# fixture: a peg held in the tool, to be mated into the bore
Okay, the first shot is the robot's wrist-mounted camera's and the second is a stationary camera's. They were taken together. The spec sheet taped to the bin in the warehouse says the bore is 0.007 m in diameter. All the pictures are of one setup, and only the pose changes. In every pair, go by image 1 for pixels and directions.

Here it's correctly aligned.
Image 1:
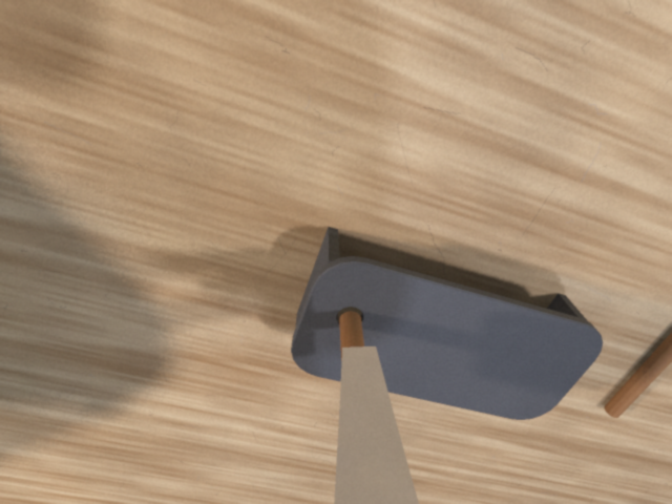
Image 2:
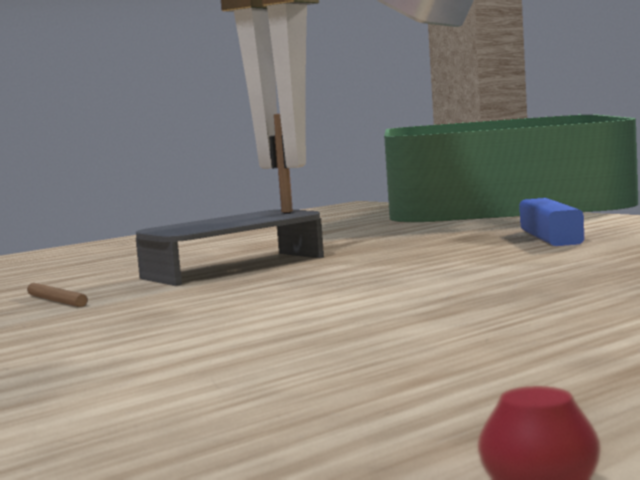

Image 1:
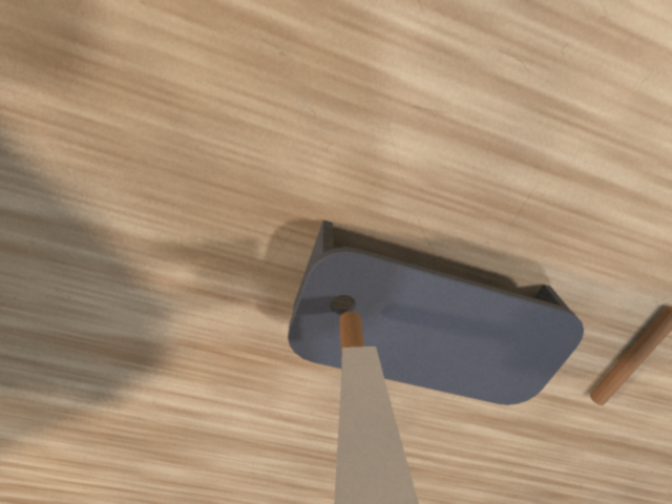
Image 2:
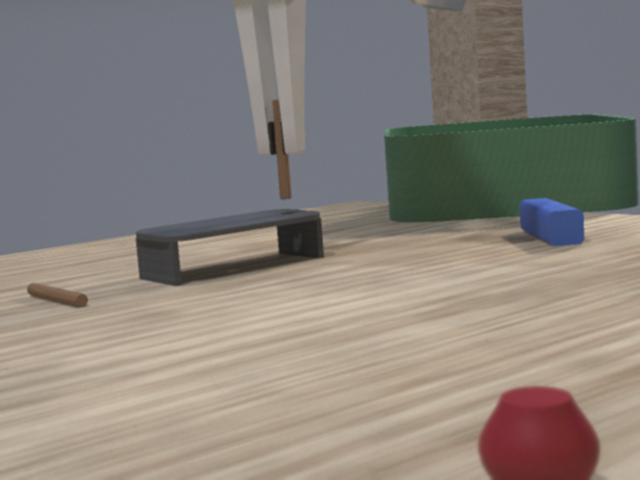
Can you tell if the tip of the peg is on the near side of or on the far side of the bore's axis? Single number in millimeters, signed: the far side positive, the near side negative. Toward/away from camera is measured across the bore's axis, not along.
-0.9
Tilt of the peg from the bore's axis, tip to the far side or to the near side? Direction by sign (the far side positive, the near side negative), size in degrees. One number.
0

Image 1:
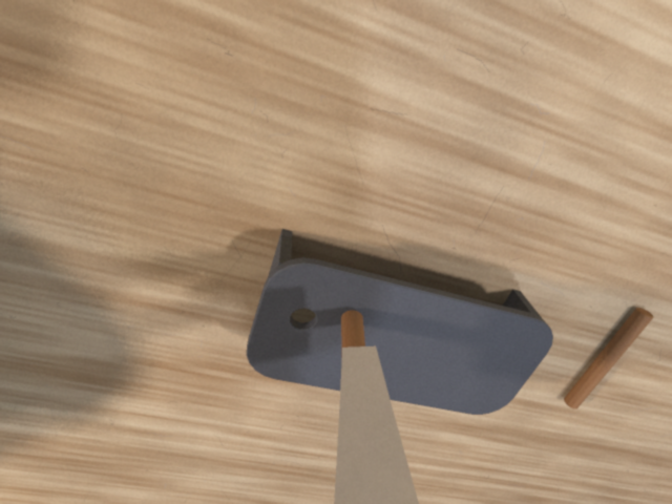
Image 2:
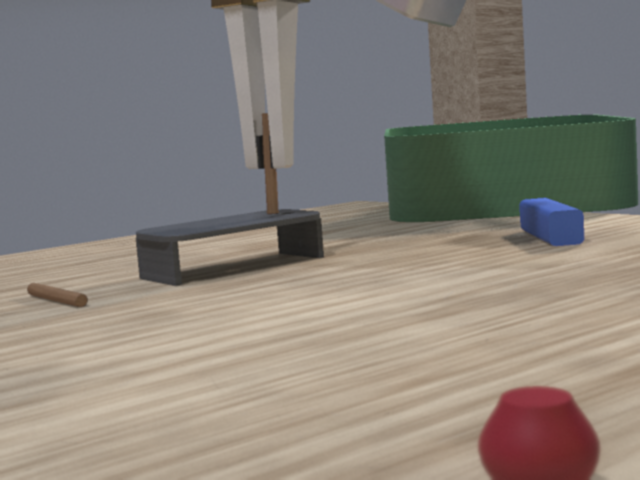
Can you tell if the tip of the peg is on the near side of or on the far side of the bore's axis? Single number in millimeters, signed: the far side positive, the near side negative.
-0.1
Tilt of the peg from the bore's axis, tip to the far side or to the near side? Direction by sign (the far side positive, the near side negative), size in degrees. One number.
-1

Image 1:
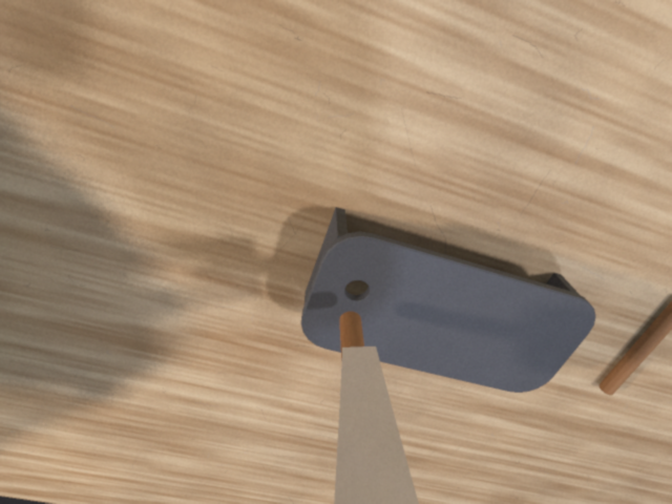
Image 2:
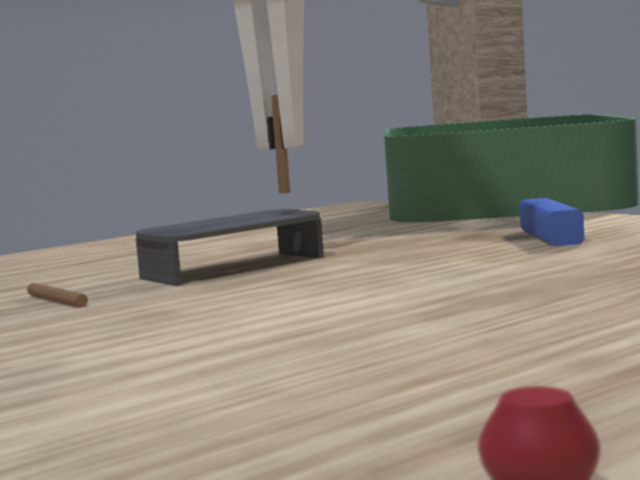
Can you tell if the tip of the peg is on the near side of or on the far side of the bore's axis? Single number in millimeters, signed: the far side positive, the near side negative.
2.0
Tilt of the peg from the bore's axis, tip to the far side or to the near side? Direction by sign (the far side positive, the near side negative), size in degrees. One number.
0
